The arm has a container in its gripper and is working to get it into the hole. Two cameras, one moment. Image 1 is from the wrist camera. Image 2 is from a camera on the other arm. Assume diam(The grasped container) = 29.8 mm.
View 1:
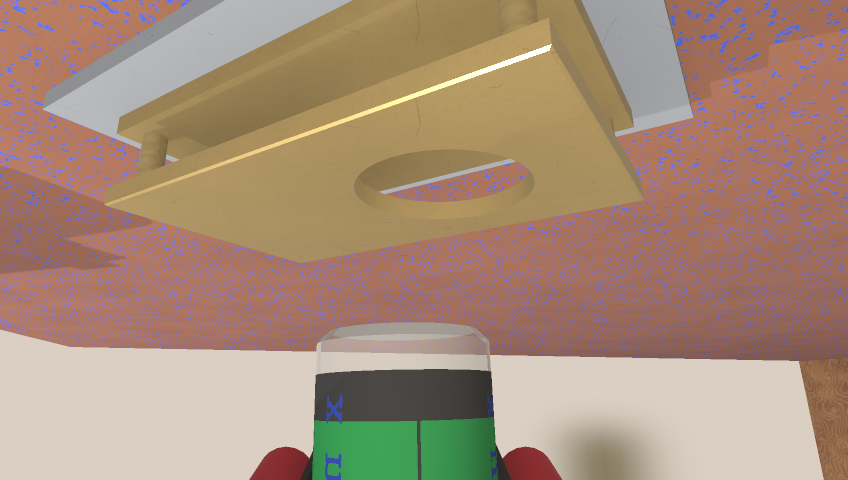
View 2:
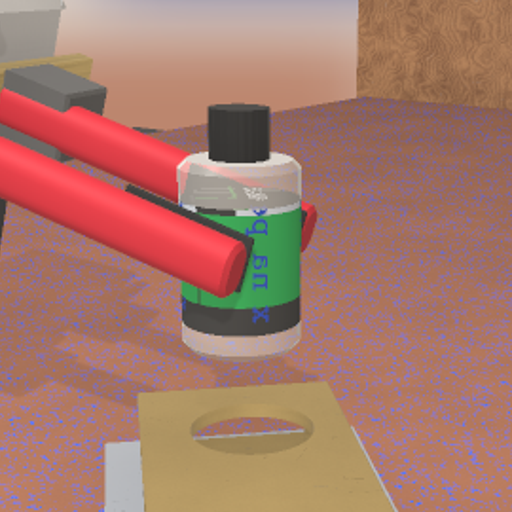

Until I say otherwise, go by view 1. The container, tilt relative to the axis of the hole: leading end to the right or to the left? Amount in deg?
left, 1 deg

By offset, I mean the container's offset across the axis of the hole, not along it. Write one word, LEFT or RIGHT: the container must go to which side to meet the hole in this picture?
RIGHT

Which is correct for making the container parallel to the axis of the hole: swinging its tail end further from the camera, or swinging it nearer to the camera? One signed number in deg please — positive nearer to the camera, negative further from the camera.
0
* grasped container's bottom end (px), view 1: (403, 332)
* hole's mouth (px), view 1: (443, 189)
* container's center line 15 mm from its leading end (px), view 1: (404, 422)
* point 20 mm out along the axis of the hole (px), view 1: (445, 294)
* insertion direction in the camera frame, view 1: [0.00, -0.96, 0.29]
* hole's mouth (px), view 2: (252, 427)
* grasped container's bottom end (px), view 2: (241, 344)
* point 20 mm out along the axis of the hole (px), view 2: (251, 358)
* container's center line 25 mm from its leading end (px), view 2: (240, 249)
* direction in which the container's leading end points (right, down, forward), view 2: [-0.01, 0.94, 0.35]
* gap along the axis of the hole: 27 mm
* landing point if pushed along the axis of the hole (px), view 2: (243, 439)
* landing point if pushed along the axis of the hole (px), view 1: (403, 192)
